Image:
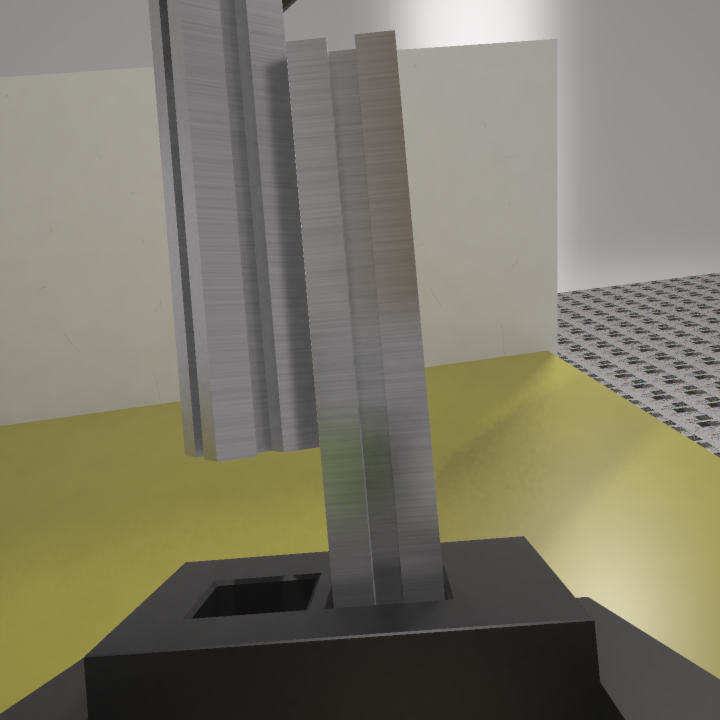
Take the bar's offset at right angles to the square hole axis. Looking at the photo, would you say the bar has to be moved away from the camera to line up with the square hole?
Yes

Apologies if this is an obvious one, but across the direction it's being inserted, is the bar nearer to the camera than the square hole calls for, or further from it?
nearer

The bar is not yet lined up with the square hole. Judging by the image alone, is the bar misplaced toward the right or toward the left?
Toward the right
